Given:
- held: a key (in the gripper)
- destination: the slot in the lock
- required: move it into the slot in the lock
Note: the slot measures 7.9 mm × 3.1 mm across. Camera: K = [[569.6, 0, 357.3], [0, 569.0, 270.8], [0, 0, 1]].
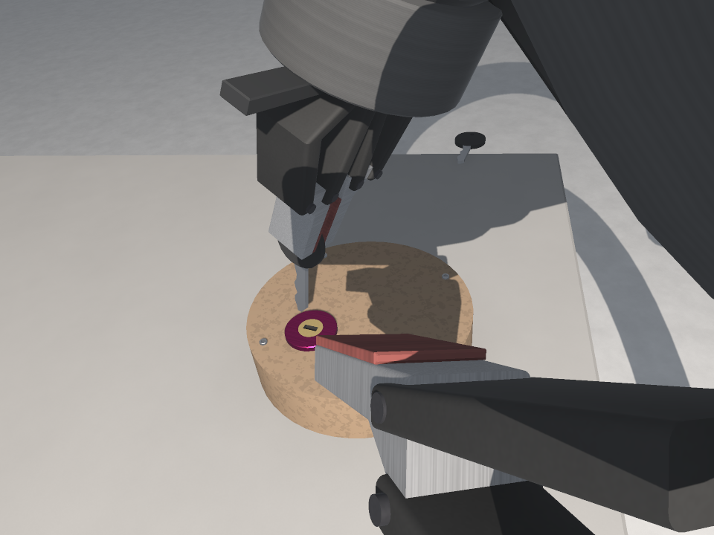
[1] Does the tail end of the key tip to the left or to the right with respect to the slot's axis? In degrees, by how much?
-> right, 9 degrees
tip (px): (301, 309)
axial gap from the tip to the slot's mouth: 12.3 mm

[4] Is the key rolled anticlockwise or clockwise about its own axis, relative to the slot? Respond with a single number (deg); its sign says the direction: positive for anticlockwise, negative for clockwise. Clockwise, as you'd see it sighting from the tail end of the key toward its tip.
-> -13
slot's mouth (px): (310, 327)

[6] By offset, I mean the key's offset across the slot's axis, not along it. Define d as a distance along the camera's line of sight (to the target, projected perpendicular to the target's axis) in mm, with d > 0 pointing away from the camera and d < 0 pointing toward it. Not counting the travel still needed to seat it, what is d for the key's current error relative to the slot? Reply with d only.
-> 2.2
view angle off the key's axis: 51 degrees
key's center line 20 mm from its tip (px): (301, 279)

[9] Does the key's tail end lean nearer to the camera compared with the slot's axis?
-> no
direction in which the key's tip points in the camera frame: [-0.05, 0.82, 0.57]
